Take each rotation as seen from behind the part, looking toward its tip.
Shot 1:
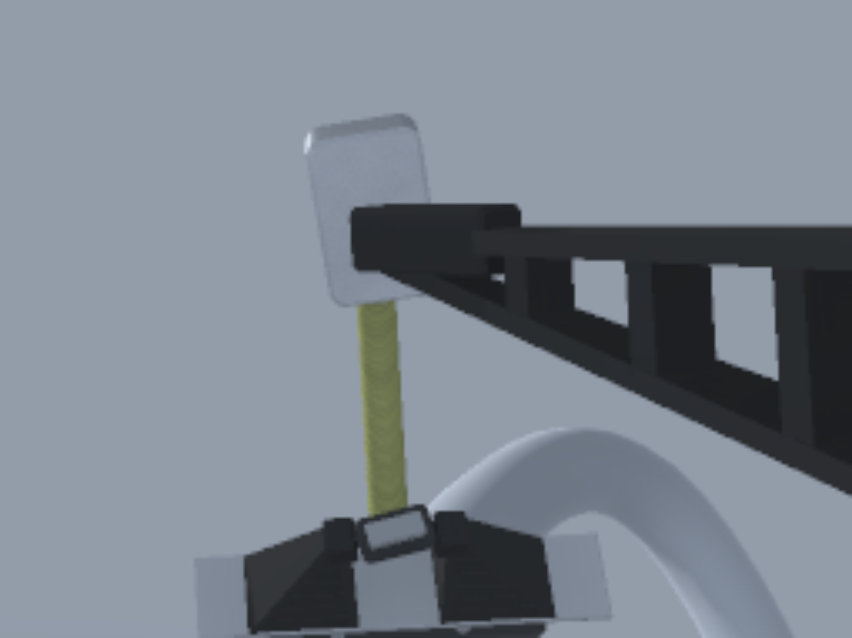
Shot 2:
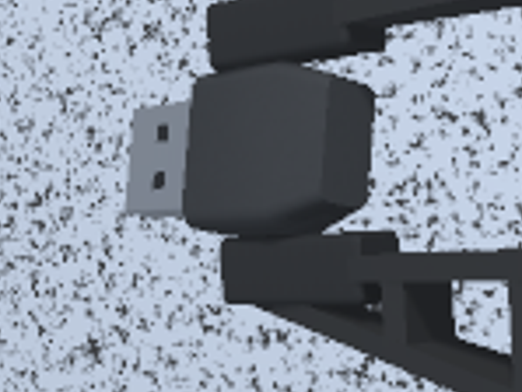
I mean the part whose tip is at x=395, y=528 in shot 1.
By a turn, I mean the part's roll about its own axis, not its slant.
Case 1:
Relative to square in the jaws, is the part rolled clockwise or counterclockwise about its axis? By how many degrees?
10 degrees clockwise
